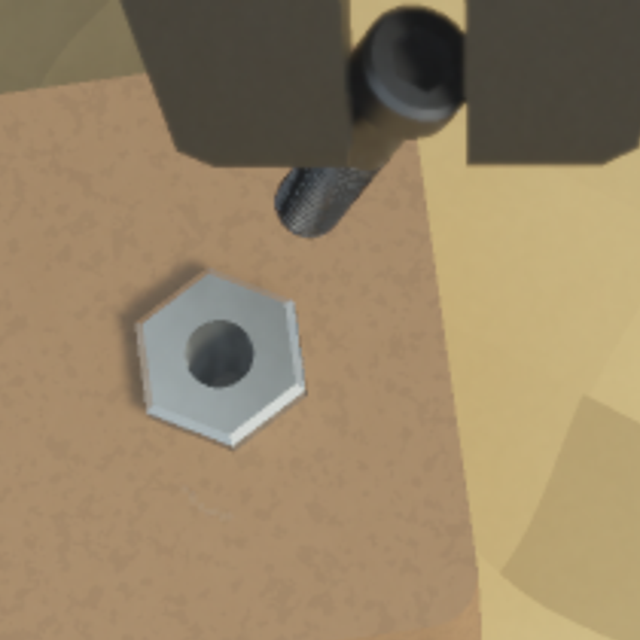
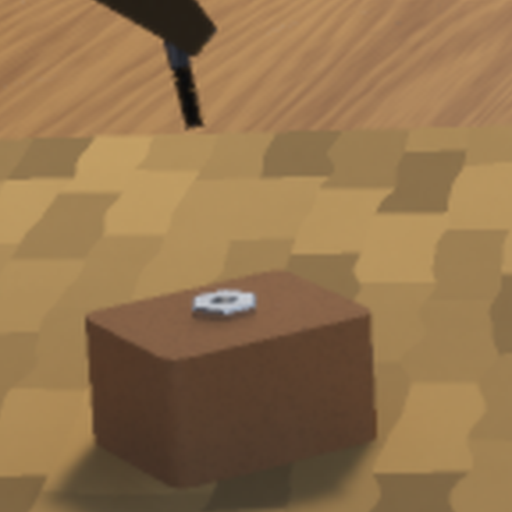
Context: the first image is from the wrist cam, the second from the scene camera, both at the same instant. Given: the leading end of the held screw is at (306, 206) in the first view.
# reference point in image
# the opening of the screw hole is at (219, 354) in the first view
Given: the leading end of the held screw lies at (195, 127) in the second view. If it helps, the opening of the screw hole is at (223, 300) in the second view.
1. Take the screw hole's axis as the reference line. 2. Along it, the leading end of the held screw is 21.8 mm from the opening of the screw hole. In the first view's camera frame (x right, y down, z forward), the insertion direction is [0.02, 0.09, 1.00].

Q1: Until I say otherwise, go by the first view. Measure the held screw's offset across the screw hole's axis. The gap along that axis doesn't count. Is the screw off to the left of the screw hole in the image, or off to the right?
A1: It's off to the right.
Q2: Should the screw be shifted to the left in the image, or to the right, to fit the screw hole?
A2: It should be shifted to the left.
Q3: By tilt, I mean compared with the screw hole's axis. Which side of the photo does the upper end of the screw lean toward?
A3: The right.
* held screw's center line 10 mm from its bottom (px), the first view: (376, 117)
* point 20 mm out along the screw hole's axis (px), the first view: (175, 228)
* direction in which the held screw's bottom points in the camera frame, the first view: [-0.32, 0.14, 0.94]
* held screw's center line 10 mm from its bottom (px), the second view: (177, 52)
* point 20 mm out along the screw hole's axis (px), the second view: (214, 150)
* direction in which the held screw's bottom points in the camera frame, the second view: [0.24, 0.97, -0.09]
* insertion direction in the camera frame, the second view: [0.05, 0.98, 0.21]
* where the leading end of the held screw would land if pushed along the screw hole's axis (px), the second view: (205, 288)
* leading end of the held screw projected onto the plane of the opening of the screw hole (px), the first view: (335, 347)
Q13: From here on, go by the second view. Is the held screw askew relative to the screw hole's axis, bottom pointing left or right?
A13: right
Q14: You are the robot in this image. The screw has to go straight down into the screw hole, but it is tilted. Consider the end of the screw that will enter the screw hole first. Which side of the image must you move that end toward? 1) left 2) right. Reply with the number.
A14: 1
